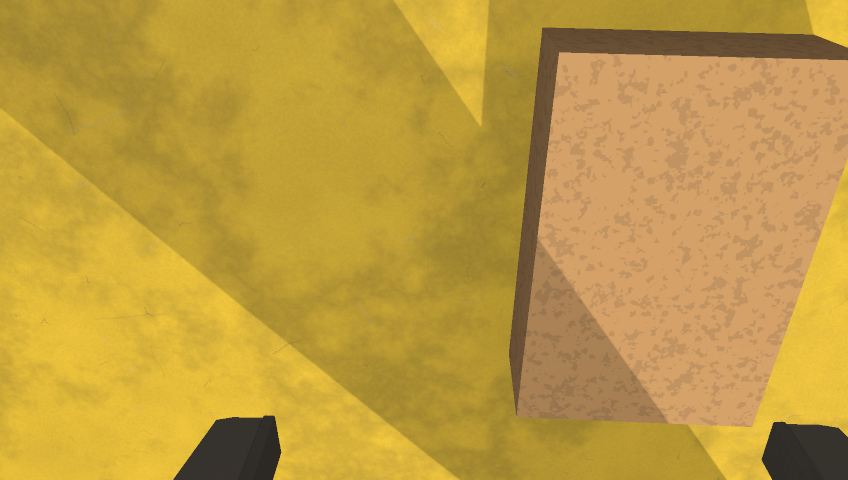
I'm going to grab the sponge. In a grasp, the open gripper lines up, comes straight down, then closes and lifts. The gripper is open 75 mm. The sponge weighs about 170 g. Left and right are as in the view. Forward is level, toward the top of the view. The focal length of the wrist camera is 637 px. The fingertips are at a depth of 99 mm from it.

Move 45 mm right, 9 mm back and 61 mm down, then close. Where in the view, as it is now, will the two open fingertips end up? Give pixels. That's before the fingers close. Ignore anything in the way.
[524, 281] and [837, 282]

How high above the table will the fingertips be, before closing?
35 mm

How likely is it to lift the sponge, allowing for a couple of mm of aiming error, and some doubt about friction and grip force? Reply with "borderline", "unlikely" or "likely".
unlikely

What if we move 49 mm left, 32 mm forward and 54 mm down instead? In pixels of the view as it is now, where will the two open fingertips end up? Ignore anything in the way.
[94, 125] and [451, 121]
